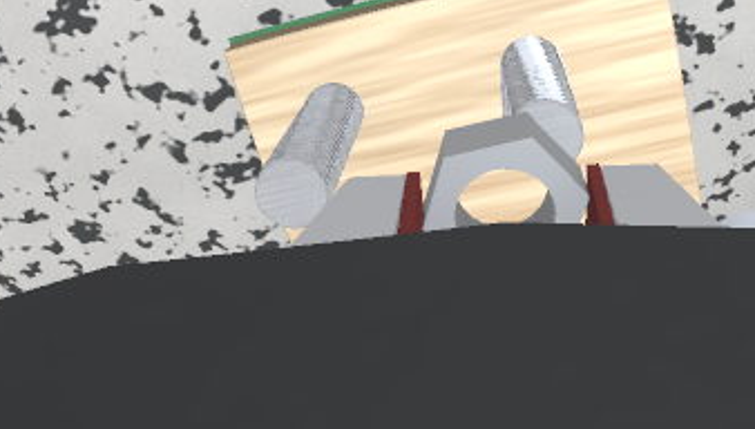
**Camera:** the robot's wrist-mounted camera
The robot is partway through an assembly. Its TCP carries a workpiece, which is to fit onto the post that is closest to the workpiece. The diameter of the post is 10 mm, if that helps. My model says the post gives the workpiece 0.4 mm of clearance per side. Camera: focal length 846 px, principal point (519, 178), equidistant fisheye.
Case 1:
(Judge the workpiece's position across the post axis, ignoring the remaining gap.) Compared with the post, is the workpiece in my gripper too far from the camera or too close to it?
It's too far from the camera.
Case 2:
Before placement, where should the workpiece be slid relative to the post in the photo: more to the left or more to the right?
It should be slid more to the right.
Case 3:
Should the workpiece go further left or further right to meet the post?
right
